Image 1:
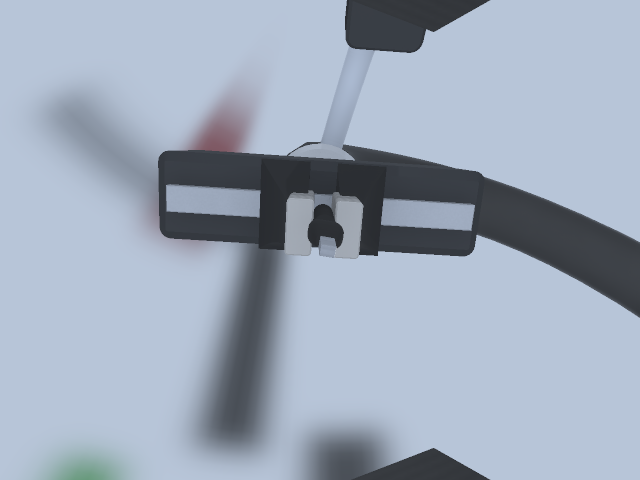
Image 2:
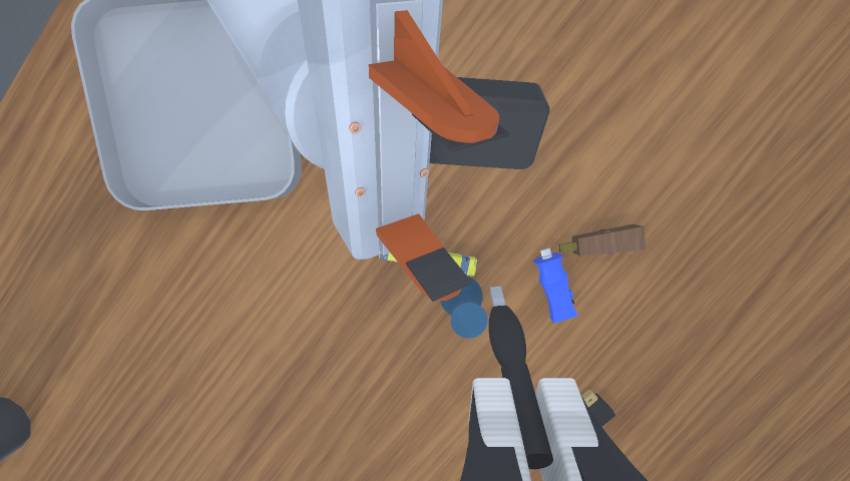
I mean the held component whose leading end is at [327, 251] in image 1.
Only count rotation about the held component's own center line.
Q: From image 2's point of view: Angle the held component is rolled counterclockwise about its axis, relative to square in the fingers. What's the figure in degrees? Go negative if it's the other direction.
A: 6.1
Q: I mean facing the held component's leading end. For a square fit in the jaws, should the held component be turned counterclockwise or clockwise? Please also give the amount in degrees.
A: 6.1° counterclockwise
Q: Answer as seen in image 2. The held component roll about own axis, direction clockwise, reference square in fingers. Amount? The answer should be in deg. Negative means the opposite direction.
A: -6.1
